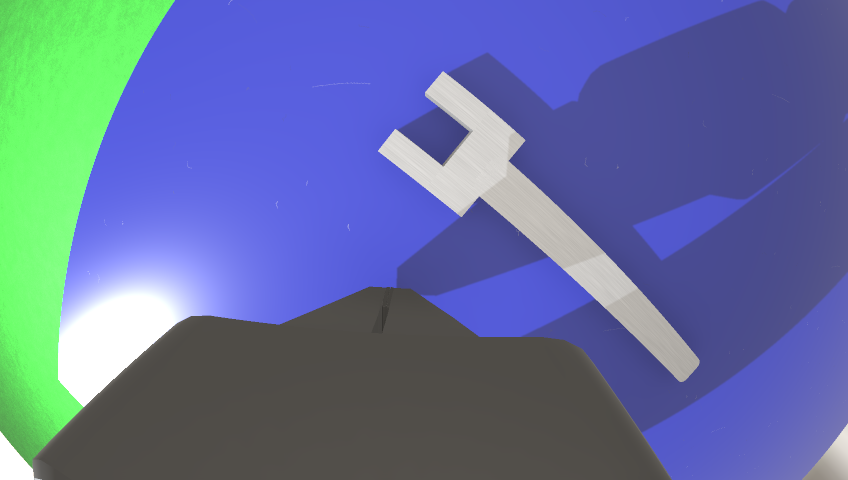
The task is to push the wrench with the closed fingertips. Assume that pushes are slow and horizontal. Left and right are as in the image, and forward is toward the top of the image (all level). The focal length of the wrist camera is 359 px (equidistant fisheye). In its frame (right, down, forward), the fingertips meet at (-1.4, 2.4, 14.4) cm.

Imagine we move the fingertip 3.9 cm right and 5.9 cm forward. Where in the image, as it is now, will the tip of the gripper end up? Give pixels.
(493, 152)

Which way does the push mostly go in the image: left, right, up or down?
up

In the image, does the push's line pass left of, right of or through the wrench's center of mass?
Left of it

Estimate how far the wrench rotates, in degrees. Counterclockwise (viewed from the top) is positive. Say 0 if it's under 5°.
-17
